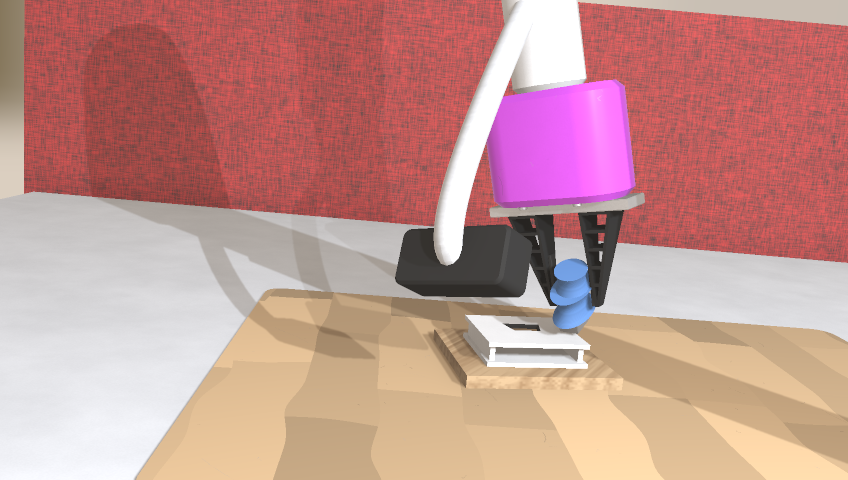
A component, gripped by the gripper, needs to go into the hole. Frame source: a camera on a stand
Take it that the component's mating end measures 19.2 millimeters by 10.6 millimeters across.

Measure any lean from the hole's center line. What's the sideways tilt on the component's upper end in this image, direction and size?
Left, 9.7°
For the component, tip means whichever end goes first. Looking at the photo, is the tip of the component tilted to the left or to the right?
To the right.
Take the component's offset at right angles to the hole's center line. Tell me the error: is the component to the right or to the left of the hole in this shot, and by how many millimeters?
To the right, 30.2 millimeters
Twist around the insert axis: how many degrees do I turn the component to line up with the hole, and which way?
40.6°, clockwise
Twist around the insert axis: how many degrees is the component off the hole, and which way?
40.6°, counterclockwise
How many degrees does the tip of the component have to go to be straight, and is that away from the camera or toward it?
28.8°, toward the camera
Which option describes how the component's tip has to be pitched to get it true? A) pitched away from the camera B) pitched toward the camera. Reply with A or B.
B
